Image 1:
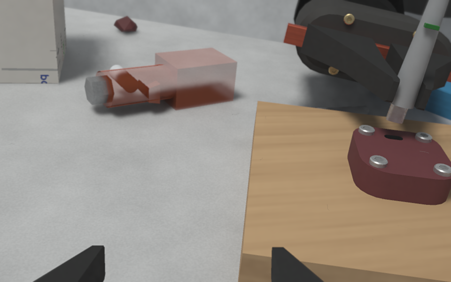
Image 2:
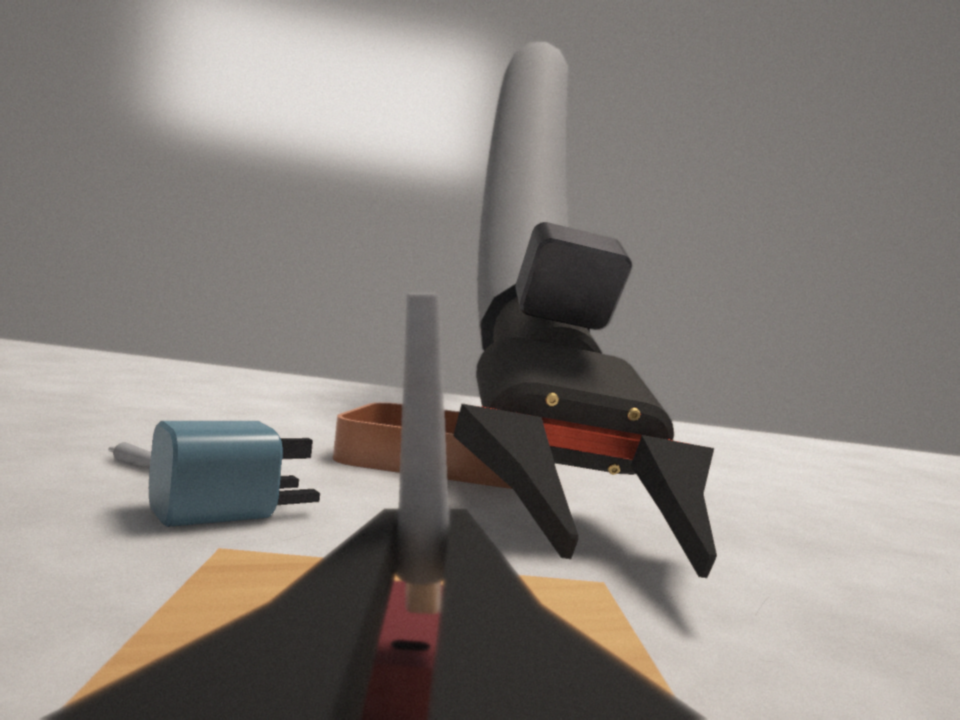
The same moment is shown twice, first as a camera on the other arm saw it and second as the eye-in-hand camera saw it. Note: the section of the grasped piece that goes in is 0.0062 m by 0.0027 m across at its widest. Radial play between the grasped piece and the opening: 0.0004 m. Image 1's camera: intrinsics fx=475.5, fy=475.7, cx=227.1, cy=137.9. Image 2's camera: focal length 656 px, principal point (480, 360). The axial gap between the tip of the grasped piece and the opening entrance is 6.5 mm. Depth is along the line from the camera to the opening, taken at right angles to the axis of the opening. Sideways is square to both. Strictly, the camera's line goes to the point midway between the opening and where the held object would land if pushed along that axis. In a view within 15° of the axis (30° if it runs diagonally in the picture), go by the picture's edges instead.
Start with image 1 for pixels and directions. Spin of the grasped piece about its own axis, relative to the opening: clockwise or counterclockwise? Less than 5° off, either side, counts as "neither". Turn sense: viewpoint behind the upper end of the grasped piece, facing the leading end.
Clockwise
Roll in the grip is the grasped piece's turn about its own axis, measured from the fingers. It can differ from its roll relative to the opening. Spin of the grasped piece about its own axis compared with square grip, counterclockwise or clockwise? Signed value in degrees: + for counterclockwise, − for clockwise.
-5
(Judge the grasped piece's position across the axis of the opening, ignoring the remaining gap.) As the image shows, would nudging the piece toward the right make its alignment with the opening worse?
No
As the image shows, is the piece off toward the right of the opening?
No
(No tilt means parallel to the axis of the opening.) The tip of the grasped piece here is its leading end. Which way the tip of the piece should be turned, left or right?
It should be turned to the right.
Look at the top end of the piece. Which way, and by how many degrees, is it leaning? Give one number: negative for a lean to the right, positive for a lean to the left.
-4°
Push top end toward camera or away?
toward
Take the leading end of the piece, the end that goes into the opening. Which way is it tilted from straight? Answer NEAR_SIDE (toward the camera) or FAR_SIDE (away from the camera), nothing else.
NEAR_SIDE
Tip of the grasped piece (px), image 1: (393, 121)
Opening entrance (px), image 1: (393, 137)
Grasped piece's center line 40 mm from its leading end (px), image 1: (434, 13)
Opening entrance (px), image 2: (410, 645)
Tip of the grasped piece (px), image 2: (423, 609)
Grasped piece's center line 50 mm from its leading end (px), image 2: (423, 323)
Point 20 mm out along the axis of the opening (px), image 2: (422, 533)
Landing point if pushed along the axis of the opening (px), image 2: (419, 646)
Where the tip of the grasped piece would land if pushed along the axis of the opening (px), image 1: (389, 136)
